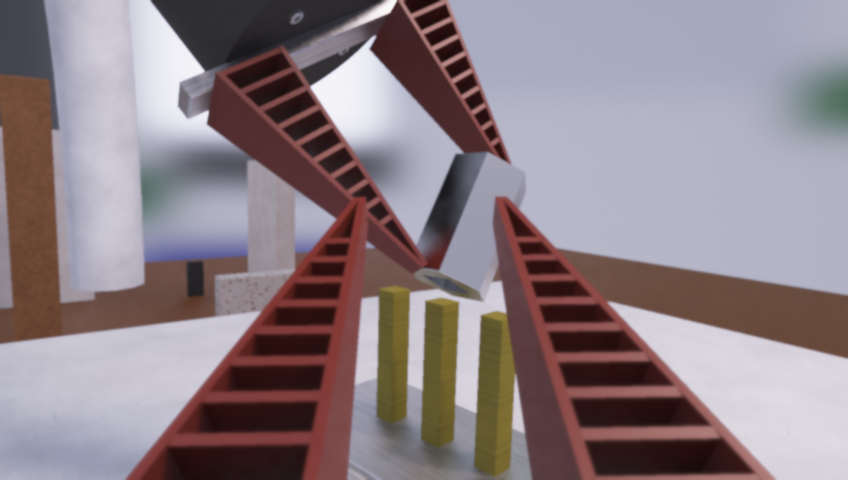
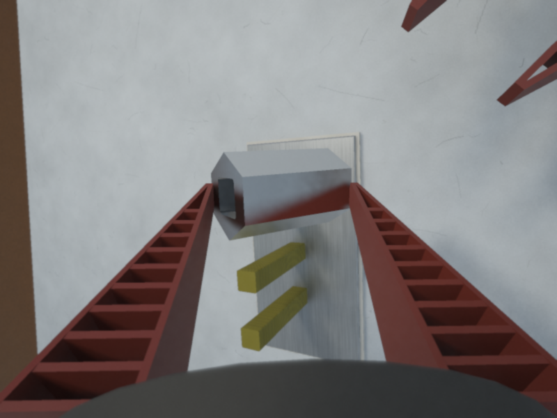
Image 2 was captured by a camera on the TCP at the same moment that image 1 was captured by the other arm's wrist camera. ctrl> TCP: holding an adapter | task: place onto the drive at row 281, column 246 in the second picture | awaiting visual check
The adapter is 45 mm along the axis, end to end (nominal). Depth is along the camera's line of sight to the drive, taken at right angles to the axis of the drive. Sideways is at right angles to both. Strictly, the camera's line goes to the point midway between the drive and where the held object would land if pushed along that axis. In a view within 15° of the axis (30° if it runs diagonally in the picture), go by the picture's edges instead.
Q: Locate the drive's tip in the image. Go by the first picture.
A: x=442, y=301
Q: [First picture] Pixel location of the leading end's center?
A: x=446, y=284
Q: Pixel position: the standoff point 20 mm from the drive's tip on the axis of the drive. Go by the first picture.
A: x=443, y=261
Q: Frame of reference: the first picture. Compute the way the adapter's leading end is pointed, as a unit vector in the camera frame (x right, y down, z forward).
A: [-0.38, 0.89, -0.27]
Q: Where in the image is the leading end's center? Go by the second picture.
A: x=329, y=185
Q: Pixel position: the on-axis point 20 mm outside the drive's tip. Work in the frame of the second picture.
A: x=225, y=294
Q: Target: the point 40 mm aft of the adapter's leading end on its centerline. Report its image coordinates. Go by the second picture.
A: x=239, y=195
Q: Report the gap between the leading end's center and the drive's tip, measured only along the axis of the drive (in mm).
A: 25.4 mm
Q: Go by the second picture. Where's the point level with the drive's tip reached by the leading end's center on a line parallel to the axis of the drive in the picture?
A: x=346, y=181
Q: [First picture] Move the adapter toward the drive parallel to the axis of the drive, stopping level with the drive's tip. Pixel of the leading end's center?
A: x=443, y=356
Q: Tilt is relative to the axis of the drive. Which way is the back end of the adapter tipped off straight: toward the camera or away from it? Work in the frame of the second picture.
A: The back end is tipped away from the camera.
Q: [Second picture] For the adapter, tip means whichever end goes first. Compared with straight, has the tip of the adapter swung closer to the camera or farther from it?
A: closer
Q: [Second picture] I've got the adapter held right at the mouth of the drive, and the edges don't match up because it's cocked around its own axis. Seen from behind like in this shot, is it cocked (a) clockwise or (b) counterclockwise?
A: a
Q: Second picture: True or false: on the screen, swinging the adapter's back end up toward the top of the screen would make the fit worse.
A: True
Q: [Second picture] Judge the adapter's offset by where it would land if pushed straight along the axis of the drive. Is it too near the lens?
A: Yes
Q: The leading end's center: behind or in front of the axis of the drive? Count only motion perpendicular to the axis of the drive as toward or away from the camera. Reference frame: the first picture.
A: In front
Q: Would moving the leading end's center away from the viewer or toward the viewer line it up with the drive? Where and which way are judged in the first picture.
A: Away
